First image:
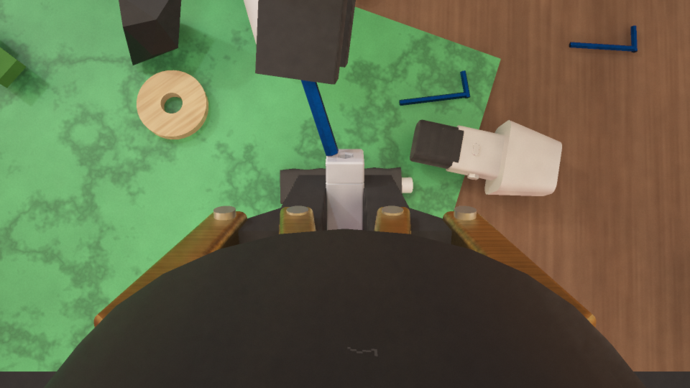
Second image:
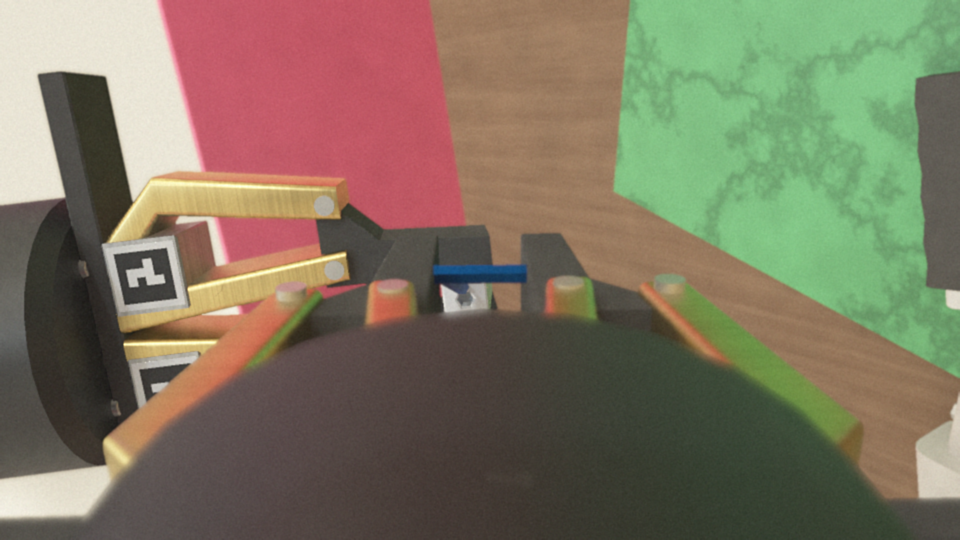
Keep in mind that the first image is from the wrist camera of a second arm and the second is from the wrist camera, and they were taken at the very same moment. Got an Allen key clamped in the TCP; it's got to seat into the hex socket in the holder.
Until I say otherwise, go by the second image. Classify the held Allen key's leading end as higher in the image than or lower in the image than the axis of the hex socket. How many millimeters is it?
3 mm higher
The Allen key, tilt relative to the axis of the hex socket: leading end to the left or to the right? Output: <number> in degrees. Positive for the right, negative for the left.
0.3
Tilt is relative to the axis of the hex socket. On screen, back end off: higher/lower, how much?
Higher, 16.9°
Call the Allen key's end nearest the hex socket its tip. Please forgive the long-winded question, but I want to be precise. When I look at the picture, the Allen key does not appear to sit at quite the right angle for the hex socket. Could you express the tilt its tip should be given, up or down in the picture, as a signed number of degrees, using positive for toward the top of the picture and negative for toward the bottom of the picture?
+16.9°
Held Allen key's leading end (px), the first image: (332, 153)
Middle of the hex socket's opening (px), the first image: (344, 155)
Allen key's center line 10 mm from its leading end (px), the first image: (320, 117)
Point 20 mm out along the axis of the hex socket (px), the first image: (344, 76)
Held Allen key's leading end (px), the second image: (461, 287)
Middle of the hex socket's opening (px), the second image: (465, 299)
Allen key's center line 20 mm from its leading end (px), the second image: (454, 281)
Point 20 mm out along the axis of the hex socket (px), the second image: (458, 324)
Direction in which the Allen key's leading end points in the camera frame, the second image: [0.05, 0.07, 1.00]
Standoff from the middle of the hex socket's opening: 1 mm
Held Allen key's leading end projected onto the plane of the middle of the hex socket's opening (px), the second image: (461, 286)
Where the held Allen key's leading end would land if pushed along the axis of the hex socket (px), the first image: (332, 155)
